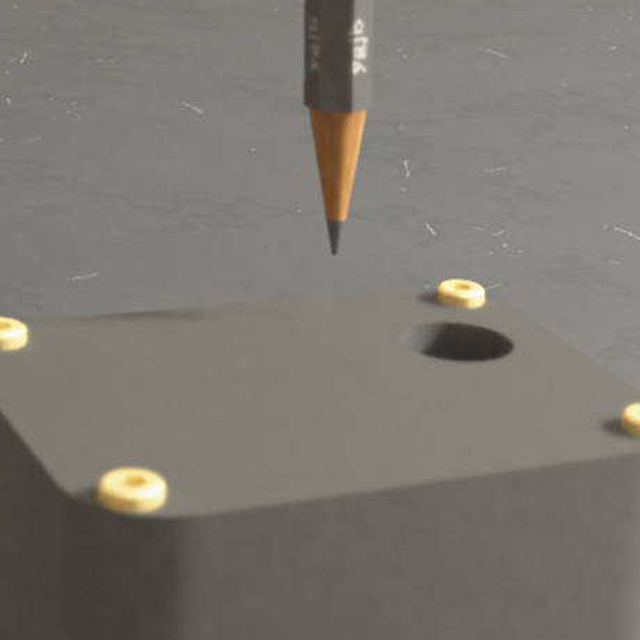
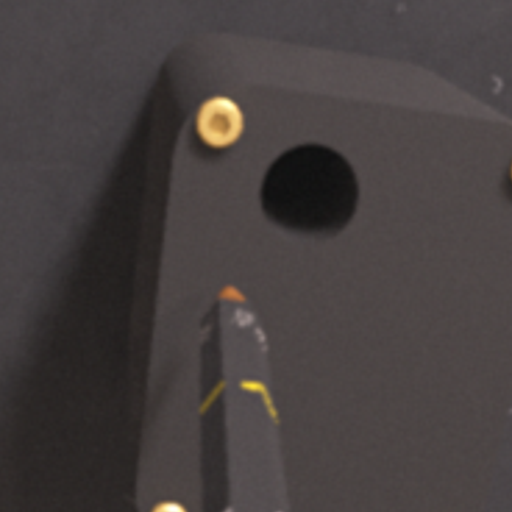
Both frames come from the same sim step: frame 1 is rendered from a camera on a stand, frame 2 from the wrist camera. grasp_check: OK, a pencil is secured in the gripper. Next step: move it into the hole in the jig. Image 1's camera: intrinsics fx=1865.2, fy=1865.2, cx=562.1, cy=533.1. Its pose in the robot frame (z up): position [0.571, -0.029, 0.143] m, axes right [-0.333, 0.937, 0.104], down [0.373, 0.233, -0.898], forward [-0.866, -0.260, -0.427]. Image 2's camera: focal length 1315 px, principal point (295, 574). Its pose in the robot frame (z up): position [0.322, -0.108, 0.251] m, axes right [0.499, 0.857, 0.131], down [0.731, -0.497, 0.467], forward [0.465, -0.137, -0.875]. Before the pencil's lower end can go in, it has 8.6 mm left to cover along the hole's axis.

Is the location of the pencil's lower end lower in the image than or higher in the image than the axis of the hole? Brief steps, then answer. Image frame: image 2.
Leading end at (228, 286), hole at (309, 195)
Gap along the axis ≈ 8.6 mm
Pushed straight in, it lands at (223, 270)
Its miss has a component of 72.3 px down in the image
Scale that way ≈ 7.14 px/mm
Offset = 72.3 / 7.14 = 10.1 mm
Final answer: lower

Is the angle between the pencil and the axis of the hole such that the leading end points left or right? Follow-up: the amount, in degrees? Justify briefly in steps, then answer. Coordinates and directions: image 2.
Leading end at (228, 286)
50 mm back along its center line: (239, 421)
If it were straight, that would be at (270, 420)
The difference has a component of 31.3 px left
At about 9.68 px/mm, that's 31.3 / 9.68 = 3.2 mm
Its tail end leans asin(3.2 / 50) = 4° that way, so its leading end points right
Final answer: right, 4°

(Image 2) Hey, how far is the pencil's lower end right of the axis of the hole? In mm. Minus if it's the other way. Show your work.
Leading end at (228, 286), hole at (309, 195)
Gap along the axis ≈ 8.6 mm
Pushed straight in, it lands at (223, 270)
Its miss has a component of 87.4 px left
Scale that way ≈ 7.07 px/mm
Offset = 87.4 / 7.07 = 12.4 mm
Final answer: -12.4
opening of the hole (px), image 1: (457, 341)
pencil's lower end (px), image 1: (335, 254)
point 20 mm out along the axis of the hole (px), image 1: (471, 181)
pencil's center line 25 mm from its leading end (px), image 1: (338, 43)
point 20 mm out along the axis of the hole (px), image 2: (332, 229)
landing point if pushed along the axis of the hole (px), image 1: (331, 321)
